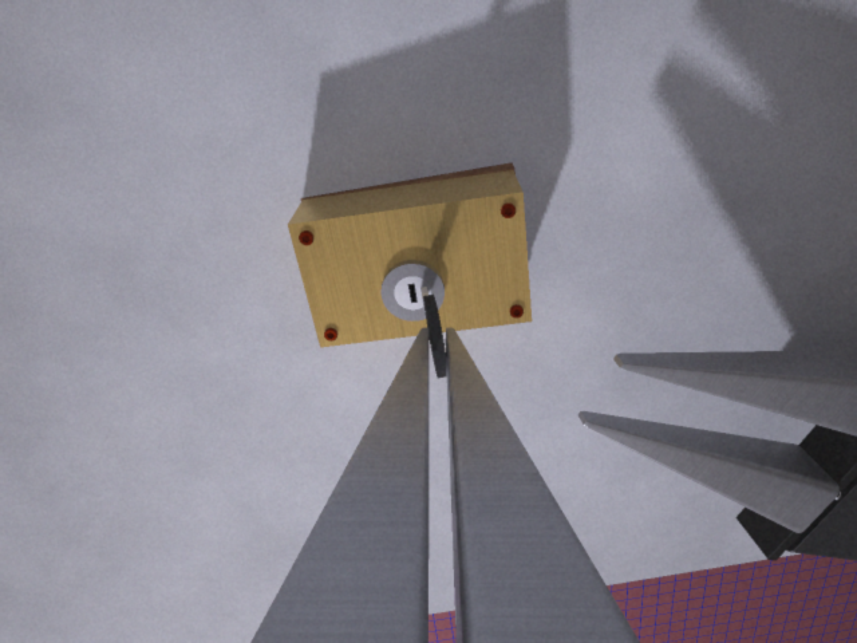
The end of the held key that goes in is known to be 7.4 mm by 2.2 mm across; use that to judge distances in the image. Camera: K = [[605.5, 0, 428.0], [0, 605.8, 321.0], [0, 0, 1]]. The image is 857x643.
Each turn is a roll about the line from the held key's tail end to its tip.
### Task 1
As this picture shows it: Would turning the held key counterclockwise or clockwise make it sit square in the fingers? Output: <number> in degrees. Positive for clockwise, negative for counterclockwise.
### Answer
8
